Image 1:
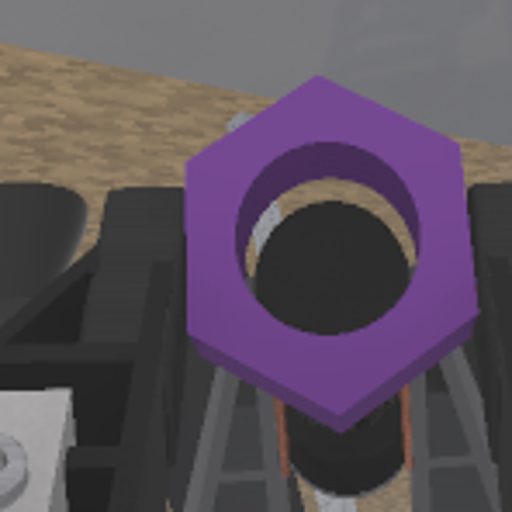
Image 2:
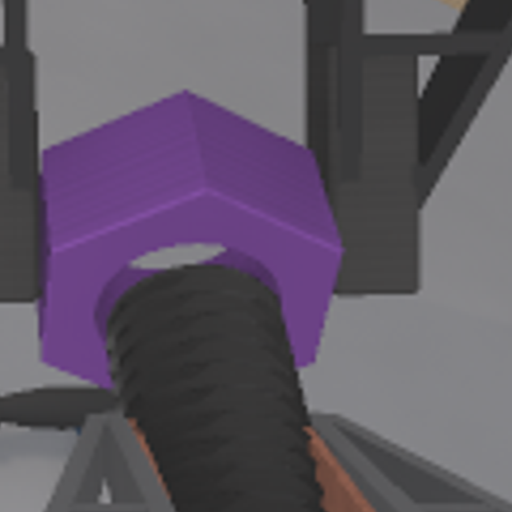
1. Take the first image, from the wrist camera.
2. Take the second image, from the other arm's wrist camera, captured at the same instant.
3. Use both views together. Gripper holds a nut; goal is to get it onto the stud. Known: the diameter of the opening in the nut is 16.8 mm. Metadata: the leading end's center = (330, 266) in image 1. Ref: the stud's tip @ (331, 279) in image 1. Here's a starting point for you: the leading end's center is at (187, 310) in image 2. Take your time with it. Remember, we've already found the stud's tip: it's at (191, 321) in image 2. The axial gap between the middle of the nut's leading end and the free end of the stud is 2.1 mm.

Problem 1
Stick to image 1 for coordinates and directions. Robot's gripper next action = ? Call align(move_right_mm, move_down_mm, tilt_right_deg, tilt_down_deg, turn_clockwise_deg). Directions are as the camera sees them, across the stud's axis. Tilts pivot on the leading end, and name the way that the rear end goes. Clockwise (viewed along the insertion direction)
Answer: align(0.0, 0.8, 0, 0, 0)
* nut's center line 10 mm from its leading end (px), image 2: (173, 234)
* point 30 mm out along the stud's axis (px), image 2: (150, 109)
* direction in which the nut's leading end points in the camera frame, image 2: [0.00, 0.64, -0.77]
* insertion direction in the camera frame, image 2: [0.00, 0.64, -0.77]
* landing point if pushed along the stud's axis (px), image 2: (190, 327)
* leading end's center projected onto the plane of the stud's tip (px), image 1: (331, 270)
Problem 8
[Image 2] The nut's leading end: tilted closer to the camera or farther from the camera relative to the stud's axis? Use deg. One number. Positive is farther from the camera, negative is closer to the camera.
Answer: 0
